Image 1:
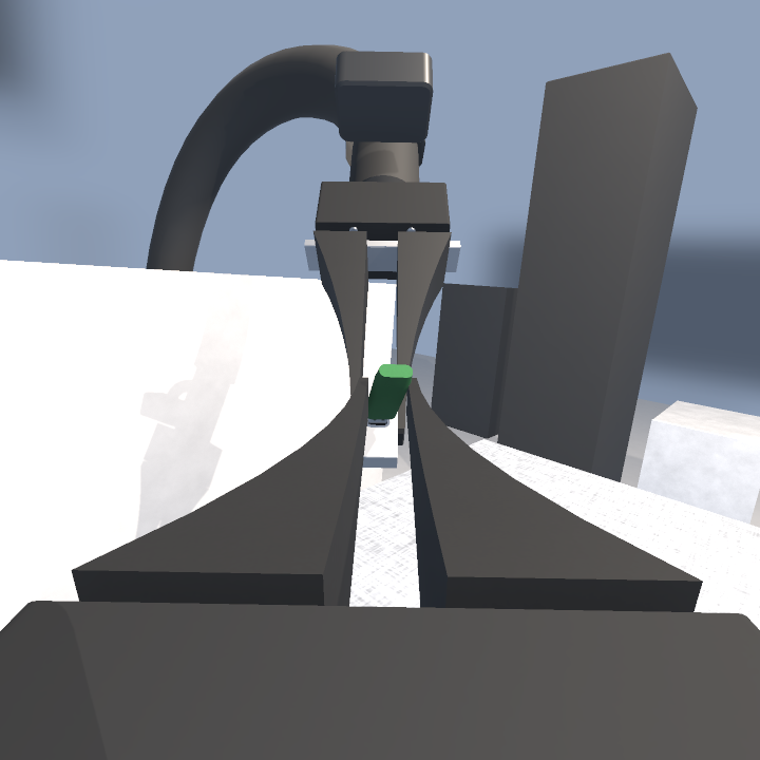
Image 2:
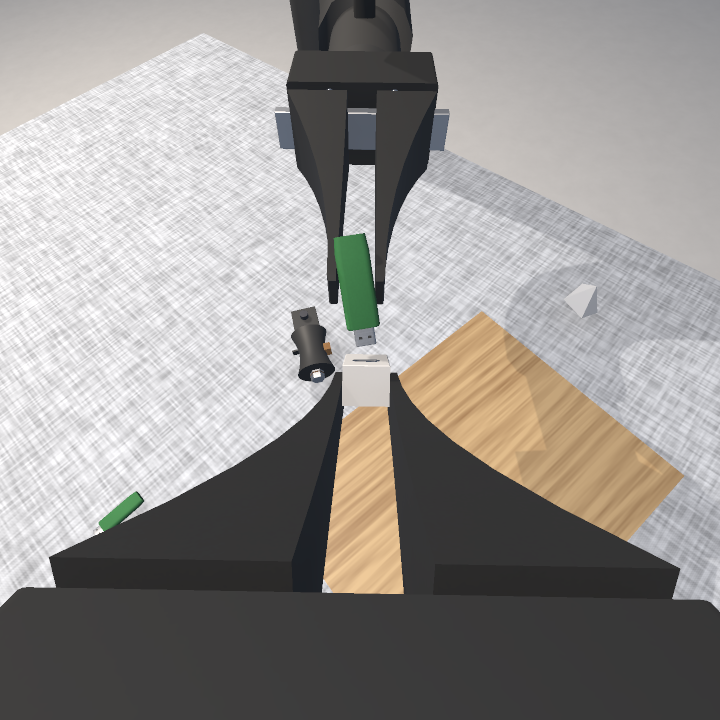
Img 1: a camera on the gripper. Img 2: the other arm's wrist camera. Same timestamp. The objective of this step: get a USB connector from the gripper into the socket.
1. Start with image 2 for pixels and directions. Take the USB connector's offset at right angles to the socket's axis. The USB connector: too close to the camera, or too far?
Too far
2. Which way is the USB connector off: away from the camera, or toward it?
away
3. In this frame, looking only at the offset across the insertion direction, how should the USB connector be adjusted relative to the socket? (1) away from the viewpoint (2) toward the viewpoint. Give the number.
2
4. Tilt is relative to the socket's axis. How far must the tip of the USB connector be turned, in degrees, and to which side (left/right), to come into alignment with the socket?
10 degrees, left
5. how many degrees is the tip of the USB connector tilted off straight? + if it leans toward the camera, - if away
-3°
